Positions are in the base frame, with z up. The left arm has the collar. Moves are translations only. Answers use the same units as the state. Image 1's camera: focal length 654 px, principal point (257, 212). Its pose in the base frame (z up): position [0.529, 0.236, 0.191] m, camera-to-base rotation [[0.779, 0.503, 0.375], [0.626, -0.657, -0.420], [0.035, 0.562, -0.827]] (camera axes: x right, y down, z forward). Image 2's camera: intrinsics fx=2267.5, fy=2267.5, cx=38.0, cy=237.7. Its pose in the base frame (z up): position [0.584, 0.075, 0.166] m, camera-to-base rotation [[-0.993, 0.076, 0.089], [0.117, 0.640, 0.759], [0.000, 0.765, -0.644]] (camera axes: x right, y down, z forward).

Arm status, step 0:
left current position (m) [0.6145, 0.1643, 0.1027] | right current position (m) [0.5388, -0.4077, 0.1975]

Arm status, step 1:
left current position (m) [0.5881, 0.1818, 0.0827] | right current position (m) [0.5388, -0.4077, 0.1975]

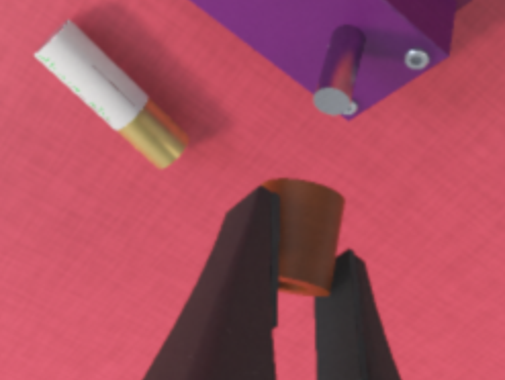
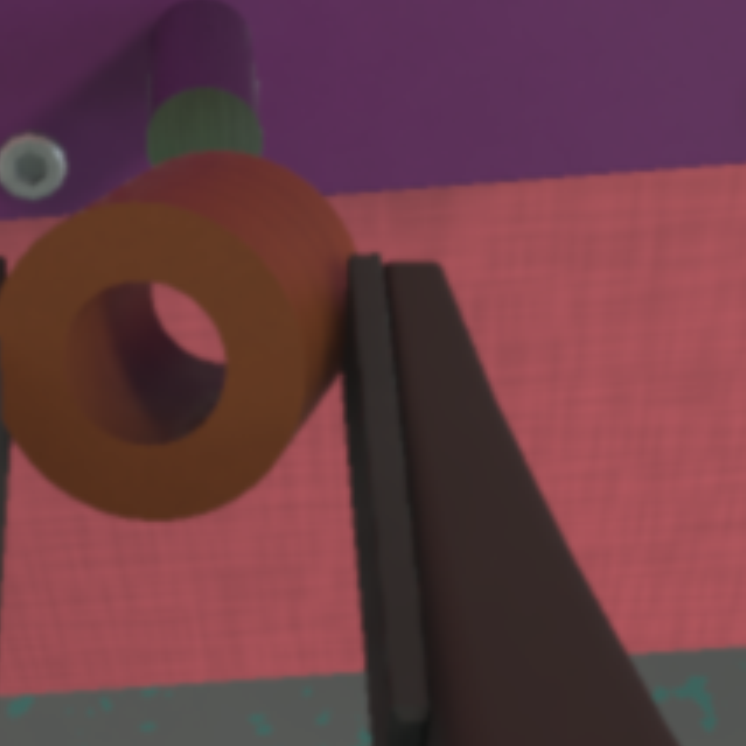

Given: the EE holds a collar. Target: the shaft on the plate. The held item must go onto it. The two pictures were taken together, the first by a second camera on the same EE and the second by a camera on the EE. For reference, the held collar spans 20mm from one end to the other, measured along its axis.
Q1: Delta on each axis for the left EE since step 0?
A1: [-0.0264, 0.0175, -0.0200]
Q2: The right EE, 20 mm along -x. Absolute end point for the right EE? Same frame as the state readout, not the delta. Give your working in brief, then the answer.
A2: Now at [0.5388, -0.4077, 0.1975]
Move by [-0.0200, 0.0000, 0.0000]
x: 0.5388 - 0.0200 = 0.5188
y: -0.4077 + 0.0000 = -0.4077
z: 0.1975 + 0.0000 = 0.1975
=> [0.5188, -0.4077, 0.1975]
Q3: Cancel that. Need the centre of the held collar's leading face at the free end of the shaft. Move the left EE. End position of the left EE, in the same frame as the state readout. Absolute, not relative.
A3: [0.5889, 0.1946, 0.0582]
